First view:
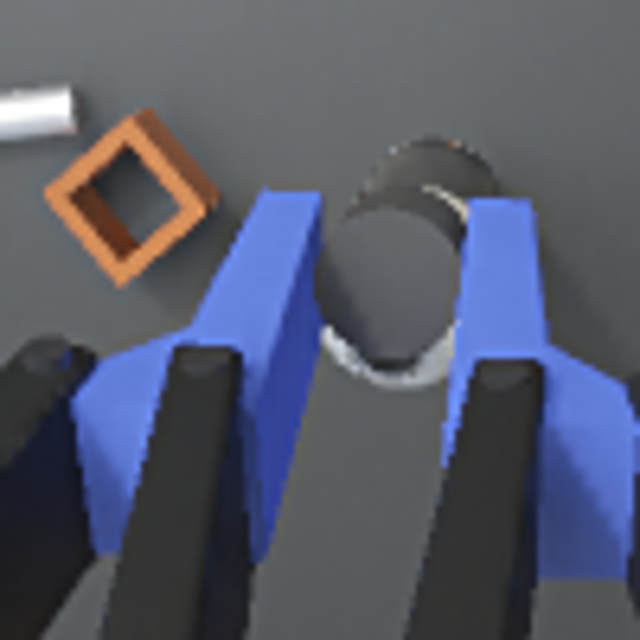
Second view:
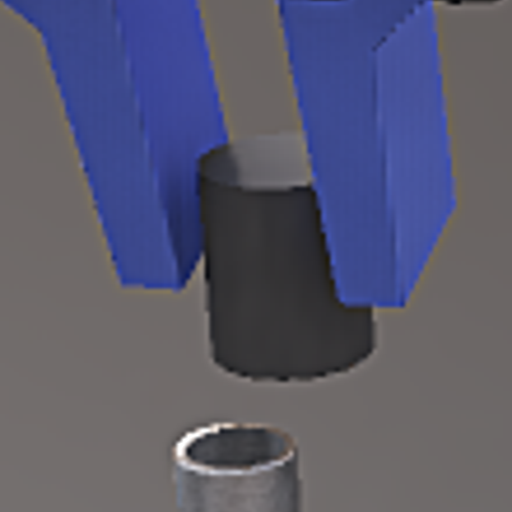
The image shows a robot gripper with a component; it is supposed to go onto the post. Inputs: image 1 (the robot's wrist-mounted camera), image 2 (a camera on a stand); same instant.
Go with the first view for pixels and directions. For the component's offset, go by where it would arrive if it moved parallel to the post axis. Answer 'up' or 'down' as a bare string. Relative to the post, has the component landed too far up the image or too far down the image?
up
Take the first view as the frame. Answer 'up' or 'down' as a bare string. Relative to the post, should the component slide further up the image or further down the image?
down
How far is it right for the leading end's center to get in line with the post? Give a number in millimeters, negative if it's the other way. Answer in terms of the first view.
-3
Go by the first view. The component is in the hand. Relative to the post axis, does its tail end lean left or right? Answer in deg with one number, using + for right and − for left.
-1
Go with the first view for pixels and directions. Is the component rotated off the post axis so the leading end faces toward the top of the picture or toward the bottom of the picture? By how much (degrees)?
Down, 1°
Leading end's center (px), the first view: (404, 251)
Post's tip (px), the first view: (390, 335)
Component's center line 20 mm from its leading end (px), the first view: (389, 283)
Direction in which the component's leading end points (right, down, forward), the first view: [-0.04, -0.11, 0.99]
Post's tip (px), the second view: (234, 447)
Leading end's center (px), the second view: (293, 351)
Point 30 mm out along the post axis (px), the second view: (213, 168)
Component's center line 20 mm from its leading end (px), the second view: (280, 166)
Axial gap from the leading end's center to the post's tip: 6 mm
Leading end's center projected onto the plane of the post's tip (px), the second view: (297, 402)
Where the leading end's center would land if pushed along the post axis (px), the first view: (407, 242)
